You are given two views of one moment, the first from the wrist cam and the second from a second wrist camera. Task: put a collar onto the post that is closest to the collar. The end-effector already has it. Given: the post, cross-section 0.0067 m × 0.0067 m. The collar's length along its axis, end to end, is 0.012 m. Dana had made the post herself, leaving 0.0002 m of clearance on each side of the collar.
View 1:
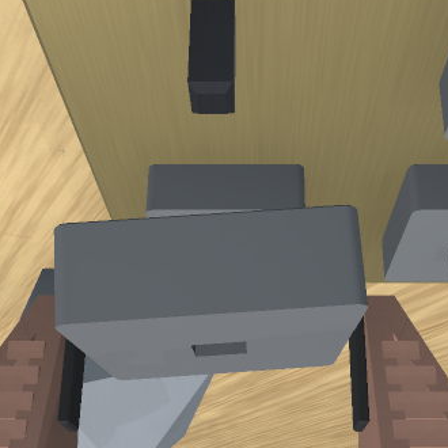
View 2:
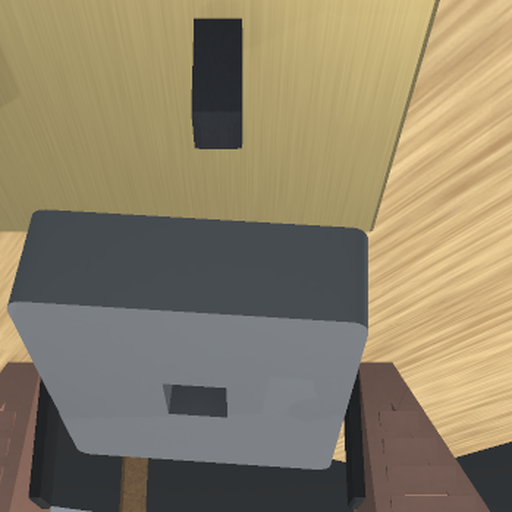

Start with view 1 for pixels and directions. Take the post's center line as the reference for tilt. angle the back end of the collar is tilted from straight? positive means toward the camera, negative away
-6.9°
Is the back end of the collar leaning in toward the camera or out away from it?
away
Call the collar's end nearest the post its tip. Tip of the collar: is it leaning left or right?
Left.
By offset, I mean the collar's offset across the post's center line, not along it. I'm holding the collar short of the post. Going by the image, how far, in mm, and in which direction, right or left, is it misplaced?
1.1 mm, right
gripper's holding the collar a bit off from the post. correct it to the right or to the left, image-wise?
to the left
